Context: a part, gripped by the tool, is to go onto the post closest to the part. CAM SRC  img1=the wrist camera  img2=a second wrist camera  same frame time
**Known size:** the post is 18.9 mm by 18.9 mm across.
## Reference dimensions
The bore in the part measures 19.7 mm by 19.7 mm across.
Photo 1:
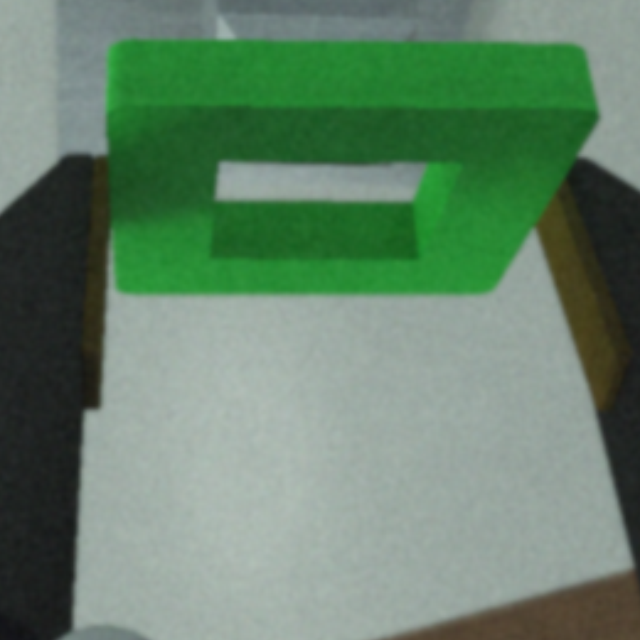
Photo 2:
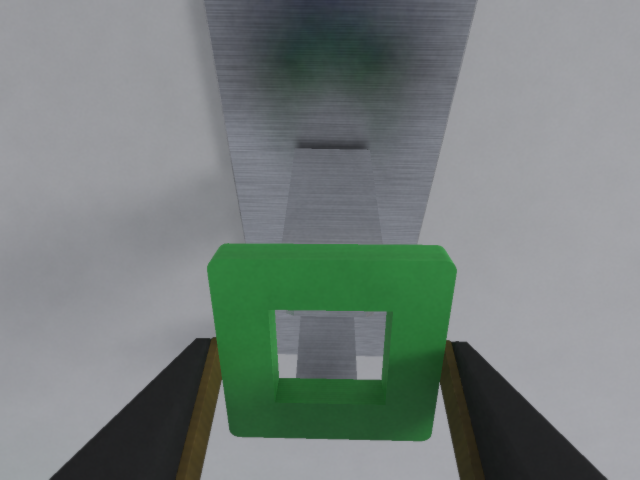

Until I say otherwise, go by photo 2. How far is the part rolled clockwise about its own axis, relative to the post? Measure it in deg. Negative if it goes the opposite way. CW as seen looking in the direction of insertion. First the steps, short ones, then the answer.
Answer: Across its leading end, its midline runs from [228, 335] to [434, 338]
Matched to the post, that would run from [227, 333] to [433, 340]
So it's rolled about 1° anticlockwise
Answer: -1
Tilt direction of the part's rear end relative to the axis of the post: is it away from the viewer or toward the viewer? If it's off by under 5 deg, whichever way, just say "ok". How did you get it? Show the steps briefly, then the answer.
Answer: If it were straight, the part would be seen about 57° from end-on
It's seen about 38° from end-on
Its rear end leans 57 - 38 = 19° toward the viewer, so its leading end points away from the viewer
Answer: toward
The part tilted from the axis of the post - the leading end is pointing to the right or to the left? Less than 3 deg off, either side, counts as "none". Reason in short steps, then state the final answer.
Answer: Leading end at [330, 337]
10 mm back along its center line: [329, 377]
If it were straight, that would be at [330, 390]
The difference has a component of 0.2 px to the left
At about 6.21 px/mm, that's 0.2 / 6.21 = 0.0 mm
Its rear end leans asin(0.0 / 10) = 0° that way
Answer: none
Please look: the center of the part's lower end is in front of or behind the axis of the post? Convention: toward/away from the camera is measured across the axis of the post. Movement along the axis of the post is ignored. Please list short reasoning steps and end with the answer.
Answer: Photo 2: leading end at [330, 337], post at [330, 293]
Photo 1: leading end at [322, 152], post at [311, 107]
Let g be the gap along the axis, d the offset away from photo 2's camera, and s the offset to the right in photo 2
s ≈ -0.1 mm
In photo 2 it looks 7.8 mm out along the axis: 0.78 g + 0.63 d = 7.8
In photo 1 it looks 4.1 mm out along the axis: 0.66 g - 0.74 d - 0.14 s = 4.1
Solving: g = 8.4 mm, d = 2.0 mm
Answer: behind
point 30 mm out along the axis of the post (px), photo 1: [347, 362]
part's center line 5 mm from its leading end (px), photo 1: [326, 203]
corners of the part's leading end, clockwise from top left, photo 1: [107, 36], [591, 40], [483, 239], [116, 237]
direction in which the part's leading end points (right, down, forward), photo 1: [-0.01, -0.83, 0.56]
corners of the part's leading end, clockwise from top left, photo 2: [216, 242], [447, 244], [423, 414], [237, 410]
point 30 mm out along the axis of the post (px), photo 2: [330, 464]
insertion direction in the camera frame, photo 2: [0.02, -0.68, 0.73]
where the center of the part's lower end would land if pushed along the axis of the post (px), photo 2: [330, 300]
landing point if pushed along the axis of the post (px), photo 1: [313, 91]
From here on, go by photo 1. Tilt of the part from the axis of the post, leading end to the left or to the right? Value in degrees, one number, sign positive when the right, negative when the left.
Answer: 3
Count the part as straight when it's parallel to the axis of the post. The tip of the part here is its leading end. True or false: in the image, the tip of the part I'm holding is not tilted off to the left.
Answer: True
